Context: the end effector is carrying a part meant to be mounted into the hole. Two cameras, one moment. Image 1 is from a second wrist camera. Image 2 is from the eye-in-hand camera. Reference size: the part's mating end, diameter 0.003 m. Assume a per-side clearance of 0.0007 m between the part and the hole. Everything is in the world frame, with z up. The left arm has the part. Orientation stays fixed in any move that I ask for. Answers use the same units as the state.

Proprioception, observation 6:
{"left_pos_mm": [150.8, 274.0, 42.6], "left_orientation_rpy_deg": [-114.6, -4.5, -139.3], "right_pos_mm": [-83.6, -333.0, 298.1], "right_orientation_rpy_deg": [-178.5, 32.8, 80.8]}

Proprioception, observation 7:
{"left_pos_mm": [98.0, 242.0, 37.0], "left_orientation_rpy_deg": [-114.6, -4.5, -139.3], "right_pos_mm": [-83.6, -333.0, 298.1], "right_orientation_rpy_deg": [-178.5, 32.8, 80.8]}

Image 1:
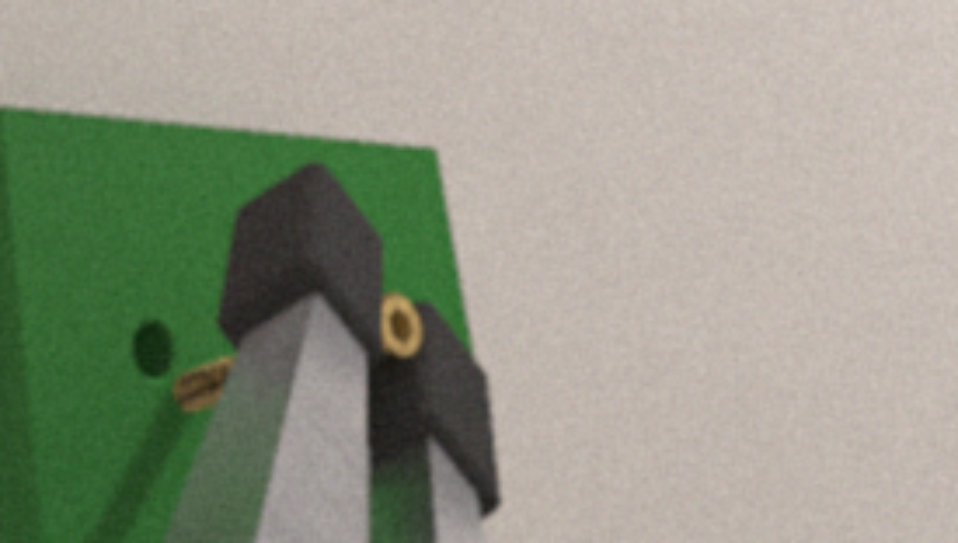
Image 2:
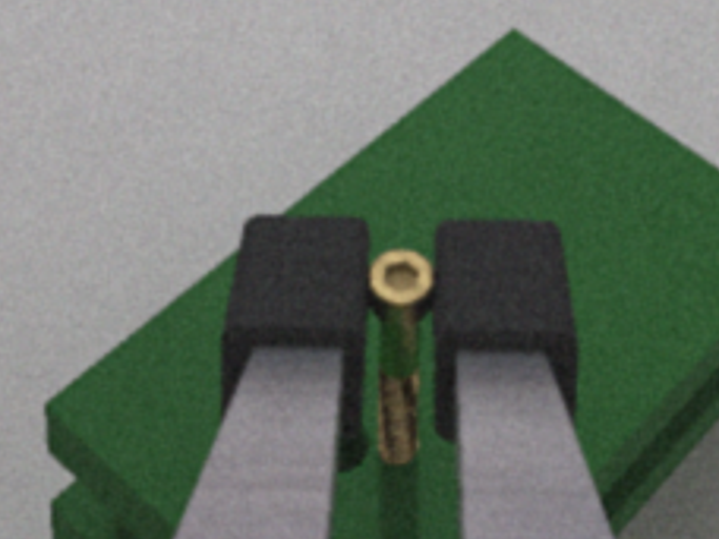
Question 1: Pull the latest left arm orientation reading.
[-114.6, -4.5, -139.3]

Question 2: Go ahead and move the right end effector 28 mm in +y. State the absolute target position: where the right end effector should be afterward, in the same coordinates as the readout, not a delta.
[-83.6, -305.0, 298.1]

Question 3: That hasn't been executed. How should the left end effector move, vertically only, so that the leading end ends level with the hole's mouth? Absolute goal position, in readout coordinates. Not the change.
[98.0, 242.0, 36.7]
